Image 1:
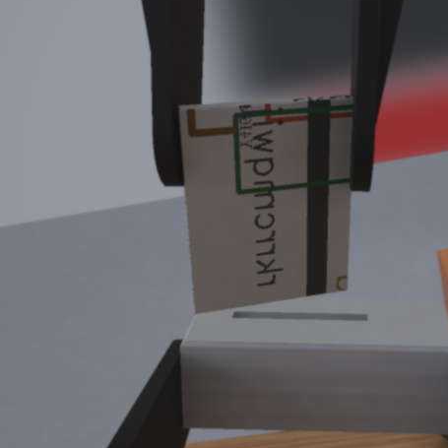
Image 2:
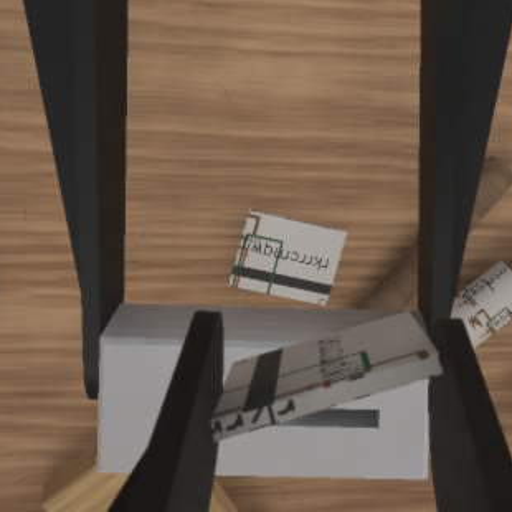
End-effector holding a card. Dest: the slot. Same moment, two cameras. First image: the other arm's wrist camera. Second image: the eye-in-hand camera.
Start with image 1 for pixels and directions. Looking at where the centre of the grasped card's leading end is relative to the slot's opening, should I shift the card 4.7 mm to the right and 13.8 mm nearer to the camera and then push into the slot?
Not yet. That move goes the wrong way. Tilt the card's tail end 11 deg further from the camera, pivoting on its leading end. Roll it 17 deg clockwise, as seen from its tail end. Move the card 4.7 mm to the right and 13.8 mm further from the camera. Then slide it straight in.

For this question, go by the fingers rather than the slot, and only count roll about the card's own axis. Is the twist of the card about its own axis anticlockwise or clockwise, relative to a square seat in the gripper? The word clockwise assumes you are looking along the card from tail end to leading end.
Anticlockwise

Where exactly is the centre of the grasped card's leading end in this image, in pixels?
(272, 298)

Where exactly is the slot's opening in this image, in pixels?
(300, 316)

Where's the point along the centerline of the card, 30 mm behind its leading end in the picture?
(268, 115)

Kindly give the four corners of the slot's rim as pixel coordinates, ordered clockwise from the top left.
(234, 311), (366, 314), (367, 320), (231, 317)

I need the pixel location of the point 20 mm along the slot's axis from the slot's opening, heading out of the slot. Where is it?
(300, 210)

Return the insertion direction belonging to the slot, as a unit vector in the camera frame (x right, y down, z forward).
[-0.01, 0.98, 0.21]

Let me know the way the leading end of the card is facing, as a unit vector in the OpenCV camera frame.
[-0.01, 0.92, 0.38]

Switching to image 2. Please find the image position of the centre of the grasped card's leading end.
(323, 344)

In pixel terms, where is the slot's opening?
(293, 417)

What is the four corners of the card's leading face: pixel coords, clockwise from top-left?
(233, 362), (408, 310), (412, 326), (237, 378)

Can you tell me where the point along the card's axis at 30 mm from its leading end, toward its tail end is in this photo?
(326, 393)

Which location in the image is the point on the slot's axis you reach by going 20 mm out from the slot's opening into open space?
(290, 487)

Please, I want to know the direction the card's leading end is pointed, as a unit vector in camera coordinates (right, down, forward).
[-0.02, 0.16, 0.99]

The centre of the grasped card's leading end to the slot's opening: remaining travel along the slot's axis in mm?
9.8 mm

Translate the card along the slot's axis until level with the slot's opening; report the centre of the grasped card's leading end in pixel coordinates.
(322, 319)

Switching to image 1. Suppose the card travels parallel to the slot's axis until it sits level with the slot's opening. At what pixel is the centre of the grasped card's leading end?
(272, 355)
